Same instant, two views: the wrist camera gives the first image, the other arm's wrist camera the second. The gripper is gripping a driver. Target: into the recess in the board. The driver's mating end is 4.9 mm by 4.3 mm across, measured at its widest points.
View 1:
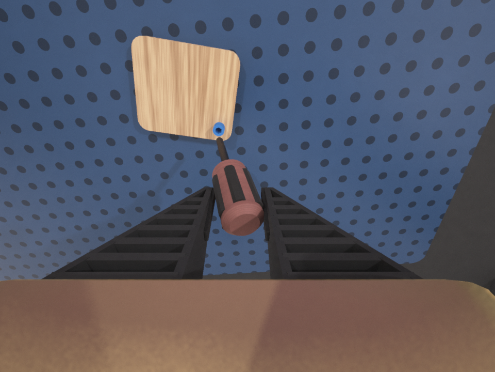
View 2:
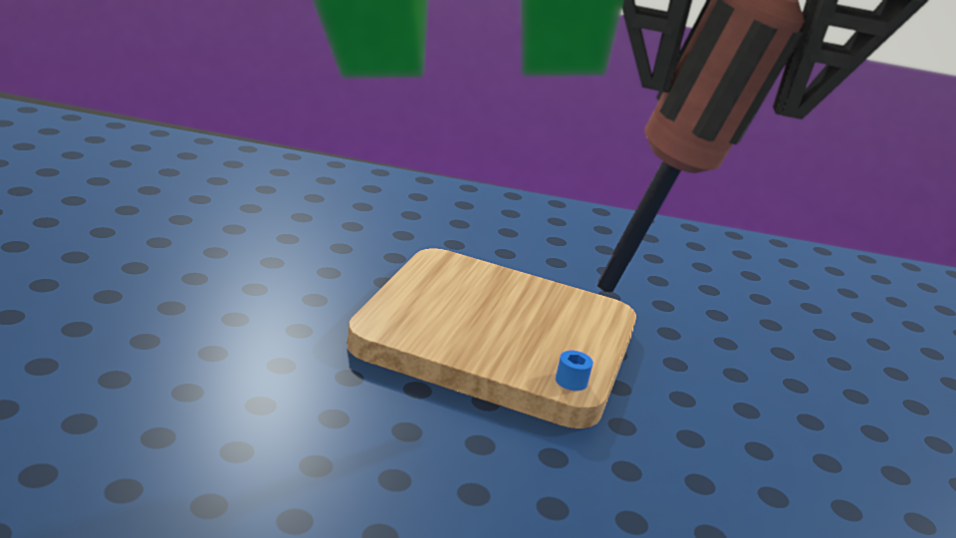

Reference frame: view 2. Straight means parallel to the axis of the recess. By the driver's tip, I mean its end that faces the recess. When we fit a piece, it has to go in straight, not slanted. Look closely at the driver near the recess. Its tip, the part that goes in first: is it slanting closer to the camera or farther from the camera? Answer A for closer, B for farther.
B
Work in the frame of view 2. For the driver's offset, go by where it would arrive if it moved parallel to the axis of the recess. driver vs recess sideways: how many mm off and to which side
3 mm, right
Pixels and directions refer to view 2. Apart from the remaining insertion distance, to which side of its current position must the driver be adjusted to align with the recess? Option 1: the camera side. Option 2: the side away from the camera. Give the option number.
1
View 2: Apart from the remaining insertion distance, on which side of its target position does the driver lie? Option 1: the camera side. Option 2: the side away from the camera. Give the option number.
2
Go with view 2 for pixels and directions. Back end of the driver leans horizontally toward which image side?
Right
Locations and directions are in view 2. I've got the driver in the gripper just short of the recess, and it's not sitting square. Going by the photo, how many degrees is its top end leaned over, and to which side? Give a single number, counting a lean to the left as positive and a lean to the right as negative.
-13°
